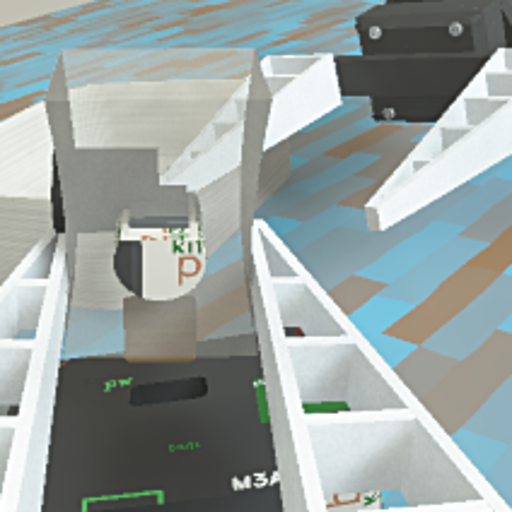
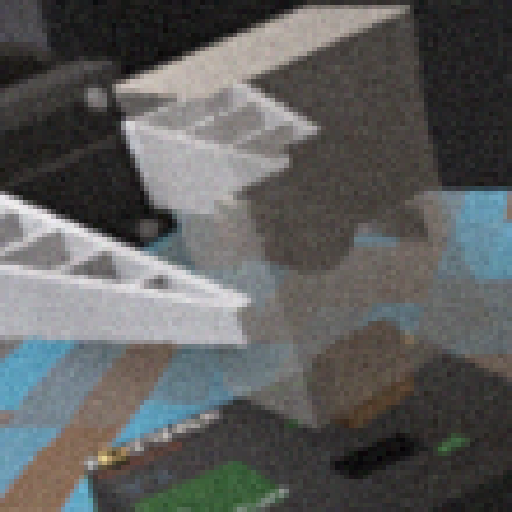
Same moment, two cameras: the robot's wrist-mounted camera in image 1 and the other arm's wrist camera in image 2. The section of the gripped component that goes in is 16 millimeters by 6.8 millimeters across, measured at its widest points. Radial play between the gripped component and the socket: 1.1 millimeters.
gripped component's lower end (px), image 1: (160, 353)
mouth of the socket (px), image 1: (168, 391)
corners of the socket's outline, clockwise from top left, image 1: (130, 386), (206, 375), (208, 396), (129, 407)
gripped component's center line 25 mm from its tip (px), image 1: (159, 260)
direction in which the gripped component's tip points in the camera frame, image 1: [0.00, 0.91, 0.42]
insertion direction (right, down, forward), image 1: [0.16, 0.94, 0.31]
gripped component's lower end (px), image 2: (374, 405)
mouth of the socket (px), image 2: (378, 455)
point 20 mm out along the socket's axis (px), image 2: (370, 360)
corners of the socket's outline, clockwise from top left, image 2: (325, 464), (401, 430), (431, 447), (354, 482)
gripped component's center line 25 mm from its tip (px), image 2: (336, 284)
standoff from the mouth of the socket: 10.7 mm
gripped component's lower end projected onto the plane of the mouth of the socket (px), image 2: (379, 455)
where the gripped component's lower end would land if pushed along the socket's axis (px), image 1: (168, 391)

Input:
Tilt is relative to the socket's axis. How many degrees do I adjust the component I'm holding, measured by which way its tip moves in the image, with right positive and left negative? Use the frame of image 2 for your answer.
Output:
-11.4°

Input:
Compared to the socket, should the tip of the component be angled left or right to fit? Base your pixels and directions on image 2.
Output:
Left.

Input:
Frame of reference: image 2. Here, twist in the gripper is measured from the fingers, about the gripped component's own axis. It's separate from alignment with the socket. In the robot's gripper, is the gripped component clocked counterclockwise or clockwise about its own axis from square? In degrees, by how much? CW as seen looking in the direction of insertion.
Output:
0.0°

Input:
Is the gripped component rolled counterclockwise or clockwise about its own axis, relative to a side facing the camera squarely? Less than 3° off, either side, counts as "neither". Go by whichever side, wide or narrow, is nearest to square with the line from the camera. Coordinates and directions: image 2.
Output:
counterclockwise

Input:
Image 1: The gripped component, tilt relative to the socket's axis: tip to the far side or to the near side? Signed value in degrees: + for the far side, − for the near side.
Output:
7.7

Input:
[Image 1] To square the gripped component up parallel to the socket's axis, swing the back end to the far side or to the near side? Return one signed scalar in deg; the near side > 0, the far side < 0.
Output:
-7.7
